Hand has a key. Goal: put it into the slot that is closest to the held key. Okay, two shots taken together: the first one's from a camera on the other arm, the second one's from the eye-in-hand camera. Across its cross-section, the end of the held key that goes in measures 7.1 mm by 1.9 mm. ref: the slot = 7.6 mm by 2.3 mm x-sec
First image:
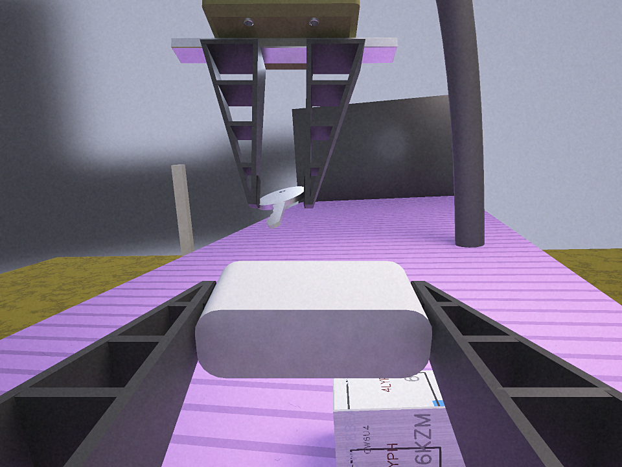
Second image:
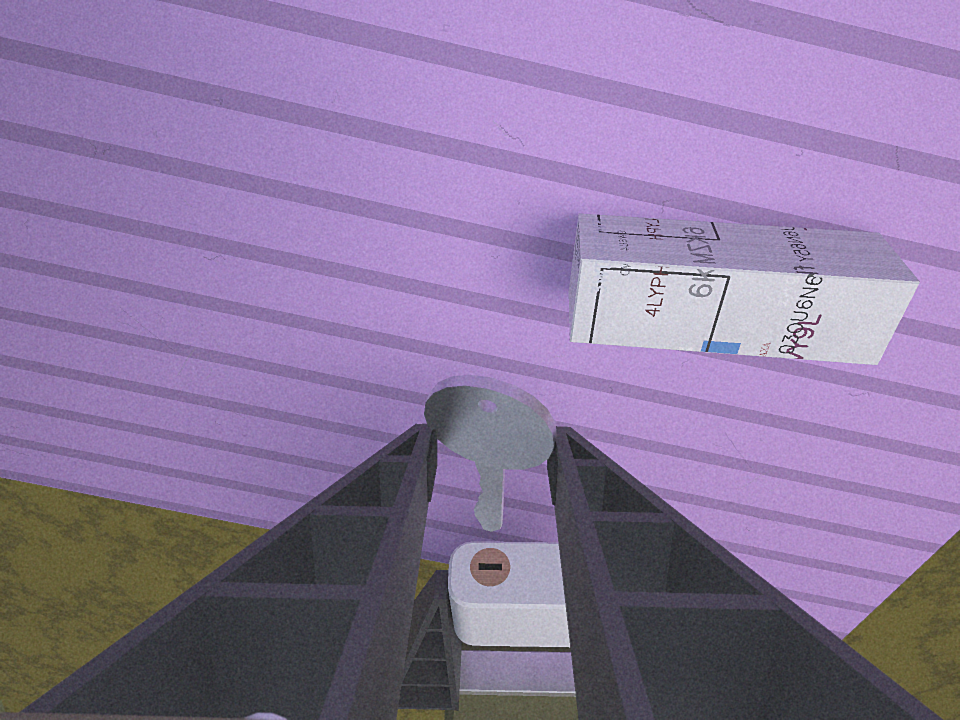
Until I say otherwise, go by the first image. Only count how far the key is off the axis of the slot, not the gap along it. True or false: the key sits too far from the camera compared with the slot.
False
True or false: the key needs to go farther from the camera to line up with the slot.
True
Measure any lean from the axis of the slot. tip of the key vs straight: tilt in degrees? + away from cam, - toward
+2°
